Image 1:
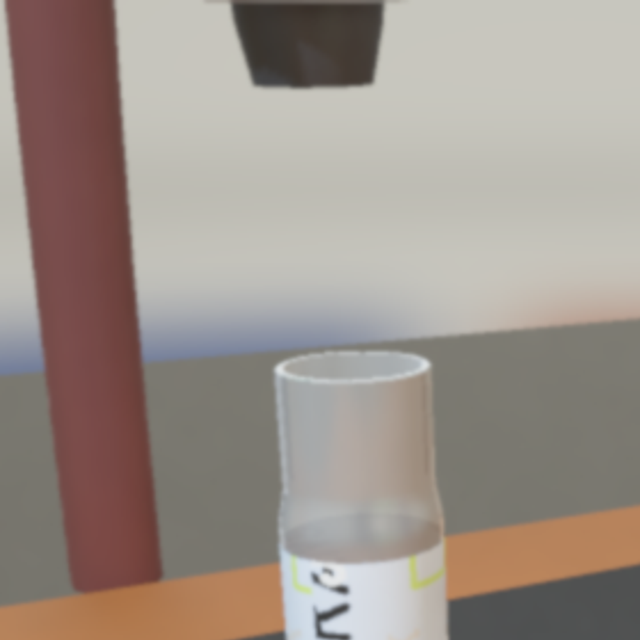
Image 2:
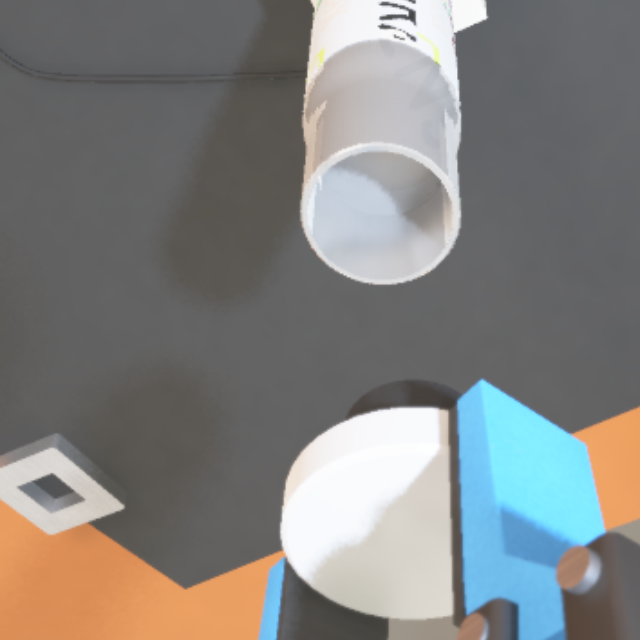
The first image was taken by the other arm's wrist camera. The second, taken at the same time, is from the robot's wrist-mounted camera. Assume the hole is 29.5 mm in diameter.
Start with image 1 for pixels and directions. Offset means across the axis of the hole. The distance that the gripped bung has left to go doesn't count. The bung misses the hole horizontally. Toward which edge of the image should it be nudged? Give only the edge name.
right
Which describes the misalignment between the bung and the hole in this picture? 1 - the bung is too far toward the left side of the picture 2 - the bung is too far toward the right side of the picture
1
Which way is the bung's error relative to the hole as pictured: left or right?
Left
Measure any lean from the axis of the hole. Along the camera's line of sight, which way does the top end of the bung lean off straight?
Toward the camera
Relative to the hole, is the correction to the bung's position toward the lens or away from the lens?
Toward the lens
